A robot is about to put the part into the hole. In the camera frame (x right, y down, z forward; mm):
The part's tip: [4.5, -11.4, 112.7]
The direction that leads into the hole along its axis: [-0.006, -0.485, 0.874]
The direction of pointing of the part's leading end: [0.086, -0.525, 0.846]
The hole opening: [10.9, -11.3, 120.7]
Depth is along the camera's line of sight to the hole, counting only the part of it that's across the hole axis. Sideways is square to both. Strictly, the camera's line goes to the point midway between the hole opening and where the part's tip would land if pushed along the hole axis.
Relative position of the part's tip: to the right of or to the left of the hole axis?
Left
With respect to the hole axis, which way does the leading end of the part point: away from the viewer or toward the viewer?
Toward
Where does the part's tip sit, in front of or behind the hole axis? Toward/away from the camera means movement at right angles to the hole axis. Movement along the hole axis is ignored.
In front
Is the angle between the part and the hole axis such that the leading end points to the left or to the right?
Right
